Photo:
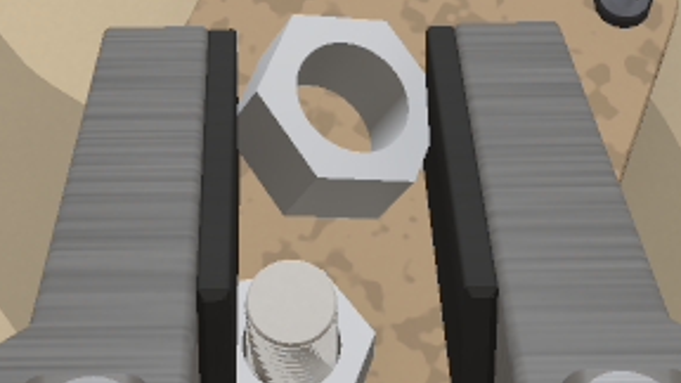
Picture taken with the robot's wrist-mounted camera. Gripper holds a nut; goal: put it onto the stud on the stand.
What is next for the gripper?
Swing the nut's back end 21.6 degrees left, pivoting on its bottom. Move the nut 1.9 mm left and 2.5 mm closer to the camera. Then push it straight on.
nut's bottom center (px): (317, 138)
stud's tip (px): (291, 301)
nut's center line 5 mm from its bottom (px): (343, 107)
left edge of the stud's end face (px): (245, 301)
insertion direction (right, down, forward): [0.02, 0.57, 0.82]
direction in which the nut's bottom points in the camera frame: [-0.35, 0.54, 0.76]
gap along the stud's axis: 25.2 mm
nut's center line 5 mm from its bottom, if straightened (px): (317, 106)
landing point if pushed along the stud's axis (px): (314, 274)
